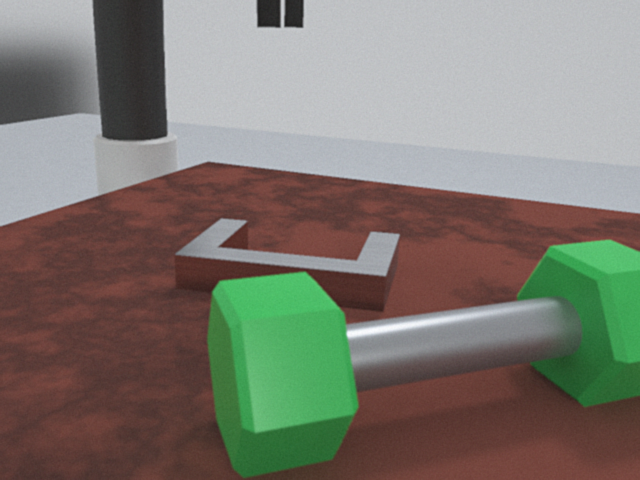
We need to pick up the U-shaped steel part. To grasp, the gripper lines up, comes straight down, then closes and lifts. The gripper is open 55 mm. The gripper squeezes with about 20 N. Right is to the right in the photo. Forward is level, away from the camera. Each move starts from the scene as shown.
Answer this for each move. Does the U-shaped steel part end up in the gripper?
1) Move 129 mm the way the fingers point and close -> Yes.
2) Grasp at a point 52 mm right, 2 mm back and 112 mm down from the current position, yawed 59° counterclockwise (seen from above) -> No.
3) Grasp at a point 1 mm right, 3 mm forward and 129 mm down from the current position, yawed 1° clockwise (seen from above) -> Yes.
